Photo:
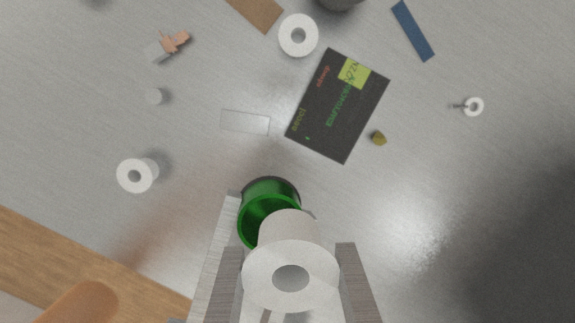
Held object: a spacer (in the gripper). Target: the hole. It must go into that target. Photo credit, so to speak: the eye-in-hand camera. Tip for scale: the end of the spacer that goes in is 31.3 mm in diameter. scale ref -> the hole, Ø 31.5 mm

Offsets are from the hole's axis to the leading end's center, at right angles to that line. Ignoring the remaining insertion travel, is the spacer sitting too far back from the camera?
Yes.

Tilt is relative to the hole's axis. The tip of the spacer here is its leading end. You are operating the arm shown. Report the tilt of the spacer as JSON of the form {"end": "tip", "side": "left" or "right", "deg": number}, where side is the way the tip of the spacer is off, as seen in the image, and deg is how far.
{"end": "tip", "side": "right", "deg": 6}

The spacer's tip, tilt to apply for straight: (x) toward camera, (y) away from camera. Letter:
y

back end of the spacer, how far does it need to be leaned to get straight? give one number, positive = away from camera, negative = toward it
-7°

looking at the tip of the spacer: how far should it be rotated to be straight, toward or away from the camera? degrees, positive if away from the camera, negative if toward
+7°

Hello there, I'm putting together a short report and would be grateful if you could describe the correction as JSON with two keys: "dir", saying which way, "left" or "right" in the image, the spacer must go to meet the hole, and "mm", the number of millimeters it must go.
{"dir": "left", "mm": 8.4}
